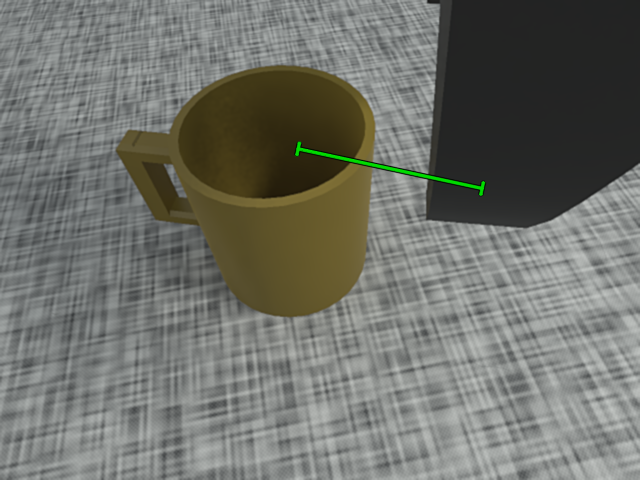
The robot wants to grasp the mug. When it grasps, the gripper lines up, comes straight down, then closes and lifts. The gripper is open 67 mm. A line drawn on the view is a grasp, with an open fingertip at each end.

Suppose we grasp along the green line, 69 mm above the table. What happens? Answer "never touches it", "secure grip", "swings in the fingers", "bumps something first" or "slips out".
secure grip
